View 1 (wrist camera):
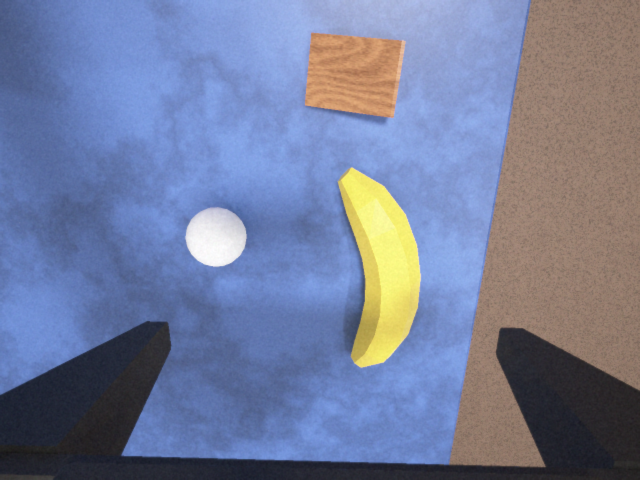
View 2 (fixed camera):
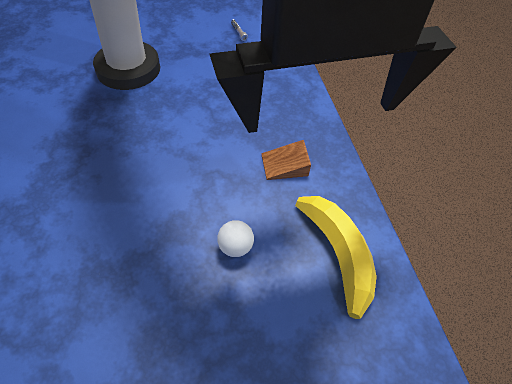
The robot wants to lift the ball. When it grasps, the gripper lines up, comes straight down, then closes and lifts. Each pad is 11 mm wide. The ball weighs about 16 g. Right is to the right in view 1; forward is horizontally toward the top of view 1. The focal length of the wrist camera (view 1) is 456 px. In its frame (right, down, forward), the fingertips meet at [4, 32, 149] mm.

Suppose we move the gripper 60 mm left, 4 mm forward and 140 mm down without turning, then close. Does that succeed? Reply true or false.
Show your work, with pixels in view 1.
Open fingertips: [150, 203] and [323, 205]
Their height above the table: 14 mm
Way in: clear.
The fingers overlap it by 15 mm from their tips.
They only catch its edge, so the first finger pushes it aside.
Answer: false
